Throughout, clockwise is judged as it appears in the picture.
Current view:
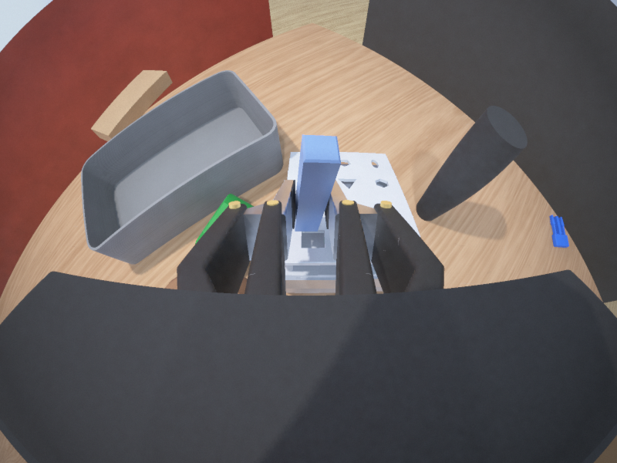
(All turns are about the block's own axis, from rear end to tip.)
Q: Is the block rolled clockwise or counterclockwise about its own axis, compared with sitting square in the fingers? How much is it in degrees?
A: 3° counterclockwise
